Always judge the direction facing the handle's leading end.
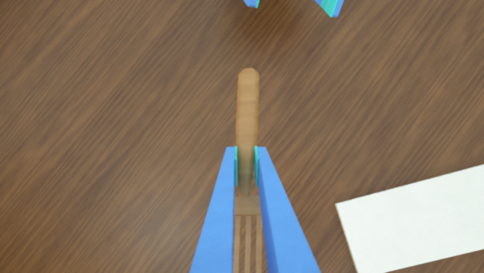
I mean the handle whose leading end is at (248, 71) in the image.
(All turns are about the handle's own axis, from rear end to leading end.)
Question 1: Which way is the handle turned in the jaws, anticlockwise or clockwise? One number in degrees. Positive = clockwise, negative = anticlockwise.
11
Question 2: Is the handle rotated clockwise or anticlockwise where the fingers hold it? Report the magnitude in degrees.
11° clockwise
